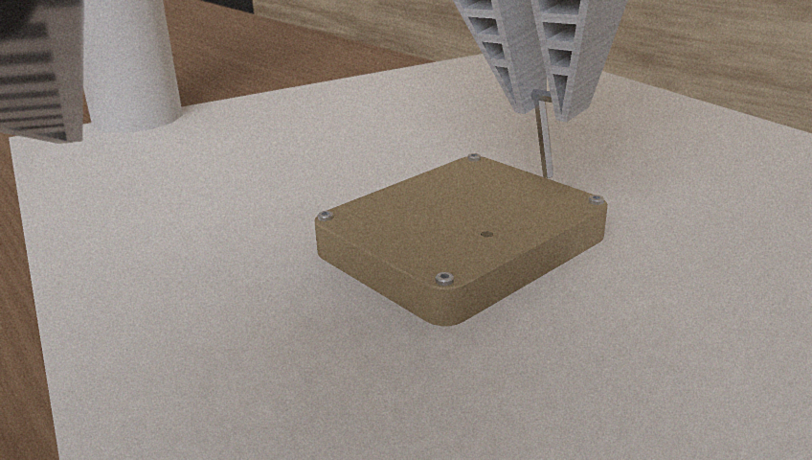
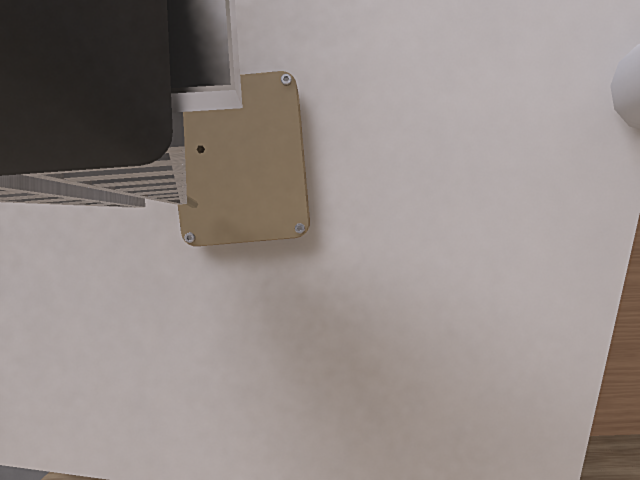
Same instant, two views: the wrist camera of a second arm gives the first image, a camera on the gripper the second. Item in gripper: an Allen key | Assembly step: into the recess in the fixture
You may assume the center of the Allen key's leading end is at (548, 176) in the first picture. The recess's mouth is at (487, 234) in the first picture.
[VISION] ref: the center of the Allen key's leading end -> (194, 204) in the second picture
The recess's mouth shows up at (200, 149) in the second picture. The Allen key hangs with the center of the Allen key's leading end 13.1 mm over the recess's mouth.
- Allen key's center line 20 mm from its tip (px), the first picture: (542, 126)
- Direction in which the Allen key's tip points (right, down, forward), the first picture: [0.21, 0.84, 0.51]
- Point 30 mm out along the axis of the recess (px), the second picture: (174, 134)
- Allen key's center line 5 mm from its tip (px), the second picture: (190, 202)
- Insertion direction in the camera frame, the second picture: [0.01, -0.08, 1.00]
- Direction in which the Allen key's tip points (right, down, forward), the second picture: [-0.05, 0.10, 0.99]
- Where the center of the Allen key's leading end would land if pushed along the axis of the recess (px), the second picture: (204, 205)
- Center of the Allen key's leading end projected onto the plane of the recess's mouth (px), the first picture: (546, 207)
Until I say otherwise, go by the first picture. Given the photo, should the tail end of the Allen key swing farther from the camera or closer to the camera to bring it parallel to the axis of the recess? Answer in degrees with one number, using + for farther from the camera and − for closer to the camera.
6
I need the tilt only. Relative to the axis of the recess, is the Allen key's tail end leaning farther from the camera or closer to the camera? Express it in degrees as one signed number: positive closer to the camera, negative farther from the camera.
6
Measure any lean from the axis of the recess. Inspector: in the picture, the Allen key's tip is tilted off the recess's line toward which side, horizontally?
Right
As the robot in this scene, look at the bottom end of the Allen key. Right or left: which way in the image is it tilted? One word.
right
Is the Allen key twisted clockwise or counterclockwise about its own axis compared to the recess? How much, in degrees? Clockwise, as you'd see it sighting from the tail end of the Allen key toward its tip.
Unclear from this view: somewhere between 13° clockwise and 18° counterclockwise. A closer look or another angle would help.
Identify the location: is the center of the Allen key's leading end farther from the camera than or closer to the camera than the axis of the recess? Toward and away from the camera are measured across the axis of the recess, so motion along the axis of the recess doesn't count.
Farther
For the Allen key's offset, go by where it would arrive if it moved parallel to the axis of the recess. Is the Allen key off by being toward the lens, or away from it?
Away from the lens, 23.5 mm.
